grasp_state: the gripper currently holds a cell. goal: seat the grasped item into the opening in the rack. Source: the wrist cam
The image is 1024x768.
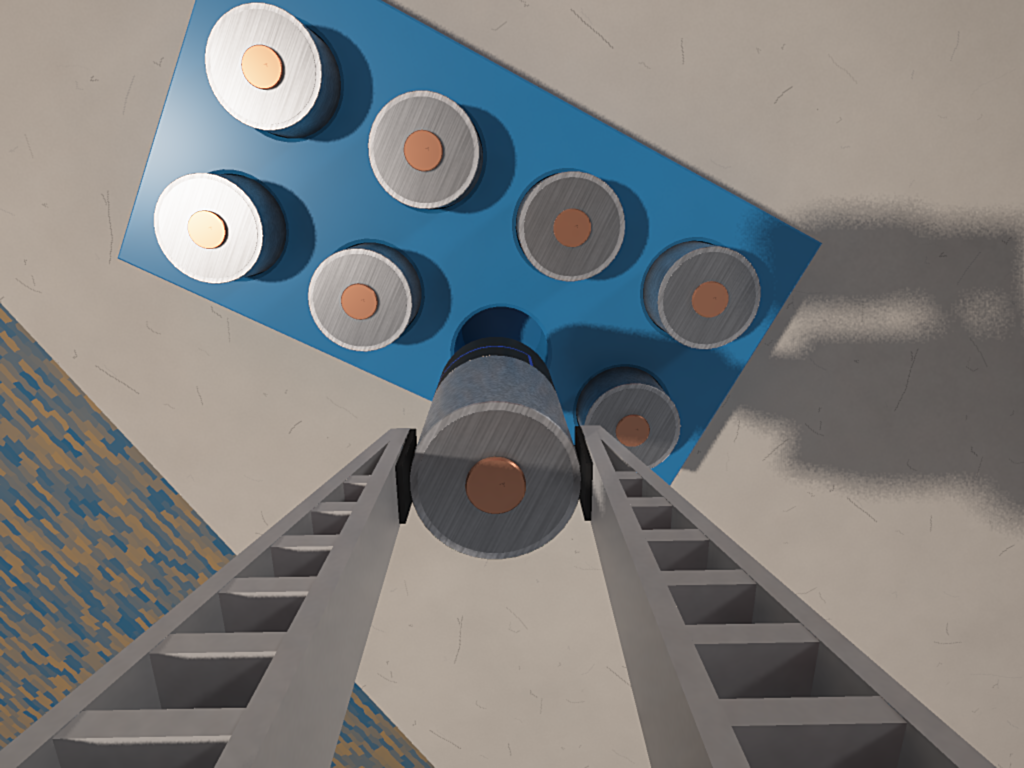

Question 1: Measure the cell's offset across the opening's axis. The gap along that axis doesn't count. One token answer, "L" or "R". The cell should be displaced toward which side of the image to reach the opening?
R
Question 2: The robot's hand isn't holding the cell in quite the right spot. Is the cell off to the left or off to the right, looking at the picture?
It's off to the left.
